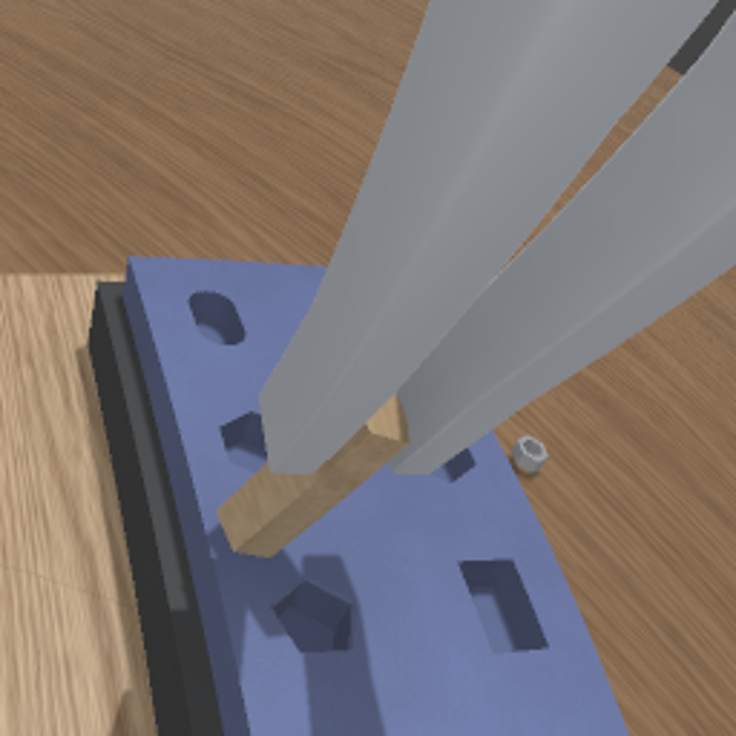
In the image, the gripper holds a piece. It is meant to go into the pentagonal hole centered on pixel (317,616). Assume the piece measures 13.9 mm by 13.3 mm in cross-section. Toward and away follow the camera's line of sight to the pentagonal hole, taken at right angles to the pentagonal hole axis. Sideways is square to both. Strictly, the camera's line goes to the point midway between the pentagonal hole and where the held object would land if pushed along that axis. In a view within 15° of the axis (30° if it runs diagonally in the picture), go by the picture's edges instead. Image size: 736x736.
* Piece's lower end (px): (247, 527)
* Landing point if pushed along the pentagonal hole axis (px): (242, 538)
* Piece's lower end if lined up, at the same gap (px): (323, 605)
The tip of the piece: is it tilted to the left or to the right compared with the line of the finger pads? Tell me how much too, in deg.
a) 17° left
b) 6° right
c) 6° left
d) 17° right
a
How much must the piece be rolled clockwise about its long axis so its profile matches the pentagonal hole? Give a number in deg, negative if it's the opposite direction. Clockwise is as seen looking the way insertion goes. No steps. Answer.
0
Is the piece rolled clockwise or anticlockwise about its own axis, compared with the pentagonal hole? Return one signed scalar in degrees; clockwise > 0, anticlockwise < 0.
0
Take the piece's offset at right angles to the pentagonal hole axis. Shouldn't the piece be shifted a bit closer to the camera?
Yes
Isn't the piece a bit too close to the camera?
No
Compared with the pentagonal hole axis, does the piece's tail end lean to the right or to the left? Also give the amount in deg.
Right, 19°
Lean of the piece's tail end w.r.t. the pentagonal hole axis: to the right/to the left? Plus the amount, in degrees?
Right, 19°
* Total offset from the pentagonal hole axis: 21 mm
